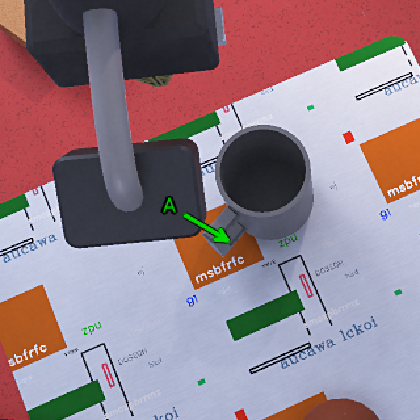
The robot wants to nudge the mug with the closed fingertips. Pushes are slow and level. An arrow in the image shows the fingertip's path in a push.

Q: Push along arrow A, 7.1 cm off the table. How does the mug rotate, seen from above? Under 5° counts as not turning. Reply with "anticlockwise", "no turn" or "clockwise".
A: anticlockwise
